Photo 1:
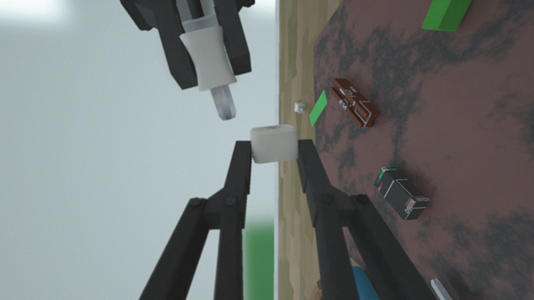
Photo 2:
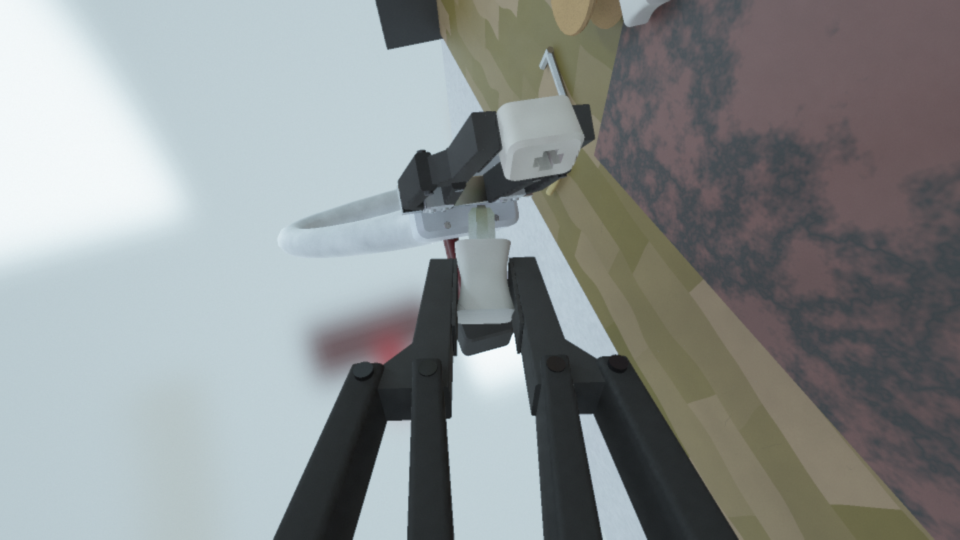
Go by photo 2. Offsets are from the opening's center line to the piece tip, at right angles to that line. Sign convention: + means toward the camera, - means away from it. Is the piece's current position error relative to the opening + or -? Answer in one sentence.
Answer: The error is -.
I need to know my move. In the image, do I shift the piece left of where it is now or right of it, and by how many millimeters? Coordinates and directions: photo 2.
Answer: Right of it, 28.3 mm
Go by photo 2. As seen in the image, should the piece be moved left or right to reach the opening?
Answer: Right
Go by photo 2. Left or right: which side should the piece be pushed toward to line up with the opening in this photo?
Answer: right
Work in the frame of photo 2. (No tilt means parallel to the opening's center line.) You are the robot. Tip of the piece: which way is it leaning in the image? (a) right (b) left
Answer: a
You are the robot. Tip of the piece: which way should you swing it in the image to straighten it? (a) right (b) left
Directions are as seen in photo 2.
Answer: b
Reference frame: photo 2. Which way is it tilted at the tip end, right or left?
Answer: right
